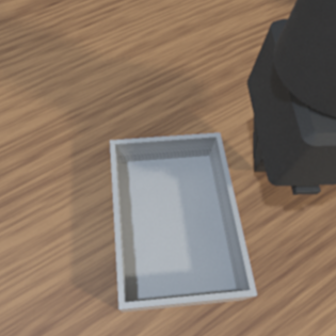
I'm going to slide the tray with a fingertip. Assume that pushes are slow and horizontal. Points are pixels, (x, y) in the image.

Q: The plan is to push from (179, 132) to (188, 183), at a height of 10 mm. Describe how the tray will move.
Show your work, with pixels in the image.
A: In the image, it goes mostly down.
The center of mass is at (173, 219).
The push's line passes right of the center of mass.
Pushing down, right of the center of mass, turns it clockwise.
Answer: It slides, and turns clockwise by about 5° (seen from above).
